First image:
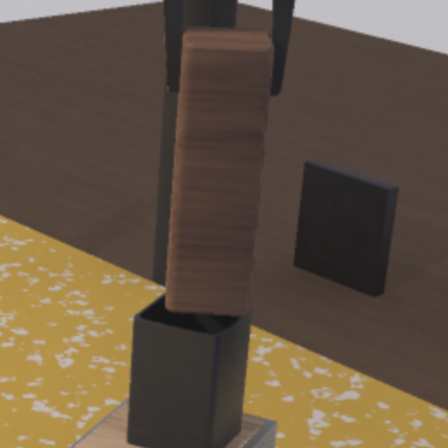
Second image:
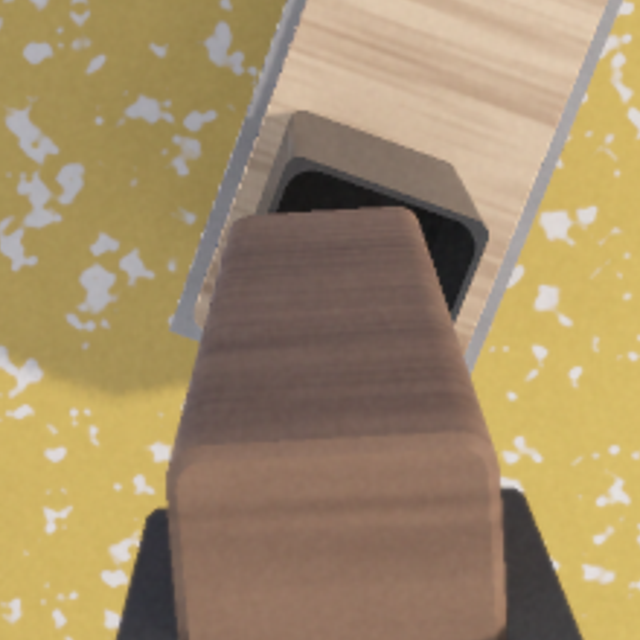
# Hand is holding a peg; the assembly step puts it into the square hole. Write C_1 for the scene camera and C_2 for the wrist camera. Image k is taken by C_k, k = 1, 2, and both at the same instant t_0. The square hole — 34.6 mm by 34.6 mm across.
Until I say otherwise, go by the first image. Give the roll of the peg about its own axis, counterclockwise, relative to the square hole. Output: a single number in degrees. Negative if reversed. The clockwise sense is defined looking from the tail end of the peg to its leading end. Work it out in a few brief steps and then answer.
Across its leading end, its midline runs from [168, 298] to [244, 302]
Matched to the square hole, that would run from [171, 293] to [241, 307]
So it's rolled about 24° counterclockwise
Answer: +24
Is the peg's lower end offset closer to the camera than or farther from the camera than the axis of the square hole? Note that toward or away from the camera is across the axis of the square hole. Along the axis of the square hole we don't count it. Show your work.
The first image: leading end at [206, 300], square hole at [193, 312]
The second image: leading end at [328, 301], square hole at [354, 287]
Let g be the gap along the axis, d the offset away from the first image's camera, and s the offset to the right in the first image
s ≈ 4.6 mm
In the first image it looks 5.0 mm out along the axis: 0.93 g + 0.37 d = 5.0
In the second image it looks 1.9 mm out along the axis: 0.28 g + 0.96 d - 0.09 s = 1.9
Solving: g = 5.0 mm, d = 1.0 mm
Answer: Farther
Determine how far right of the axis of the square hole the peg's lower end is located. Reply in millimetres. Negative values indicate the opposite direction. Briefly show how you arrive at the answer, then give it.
Leading end at [206, 300], square hole at [193, 312]
Gap along the axis ≈ 5.0 mm
Pushed straight in, it lands at [205, 312]
Its miss has a component of 11.7 px right
Scale that way ≈ 2.54 px/mm
Offset = 11.7 / 2.54 = 4.6 mm
Answer: +4.6
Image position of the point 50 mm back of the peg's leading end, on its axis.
[216, 175]
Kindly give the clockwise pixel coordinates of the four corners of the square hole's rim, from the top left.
[135, 317], [171, 290], [250, 307], [217, 335]
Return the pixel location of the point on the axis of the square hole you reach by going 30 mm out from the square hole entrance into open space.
[199, 239]
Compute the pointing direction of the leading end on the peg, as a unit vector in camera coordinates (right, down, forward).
[-0.04, 0.87, 0.50]
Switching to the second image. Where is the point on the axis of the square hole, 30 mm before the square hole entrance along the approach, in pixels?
[360, 342]
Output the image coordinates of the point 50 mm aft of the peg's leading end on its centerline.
[332, 409]
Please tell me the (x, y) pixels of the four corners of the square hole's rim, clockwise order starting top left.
[294, 161], [484, 230], [412, 410], [226, 344]
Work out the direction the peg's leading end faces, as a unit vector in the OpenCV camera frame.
[0.03, -0.16, 0.99]
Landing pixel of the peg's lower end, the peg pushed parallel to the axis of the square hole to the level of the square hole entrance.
[327, 293]
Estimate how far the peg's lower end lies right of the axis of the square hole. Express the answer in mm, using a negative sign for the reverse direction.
-4.7
